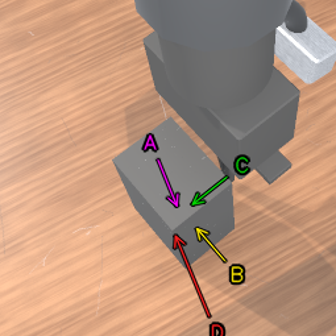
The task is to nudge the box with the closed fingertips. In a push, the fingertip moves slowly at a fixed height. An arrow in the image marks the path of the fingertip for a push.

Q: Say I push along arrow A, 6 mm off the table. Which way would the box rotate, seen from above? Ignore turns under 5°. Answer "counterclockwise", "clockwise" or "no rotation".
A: no rotation
